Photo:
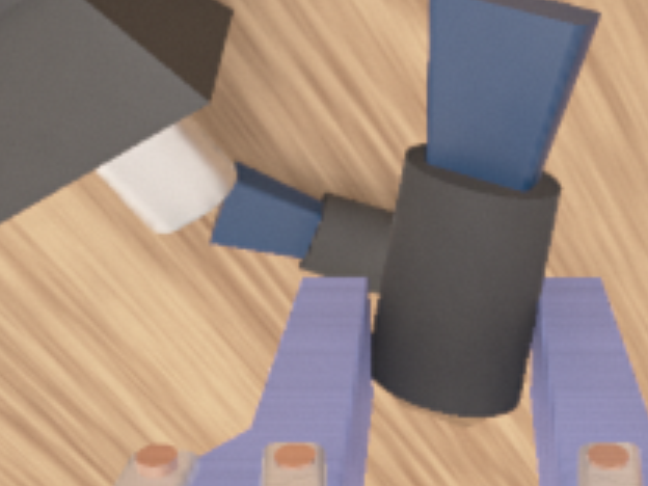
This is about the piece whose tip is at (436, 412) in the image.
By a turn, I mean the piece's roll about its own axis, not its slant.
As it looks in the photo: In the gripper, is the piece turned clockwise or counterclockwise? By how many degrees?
clockwise, 21°
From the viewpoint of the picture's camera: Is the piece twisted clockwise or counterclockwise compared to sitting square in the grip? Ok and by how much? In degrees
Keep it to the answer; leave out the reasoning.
clockwise, 21°
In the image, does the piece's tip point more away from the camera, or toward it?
away
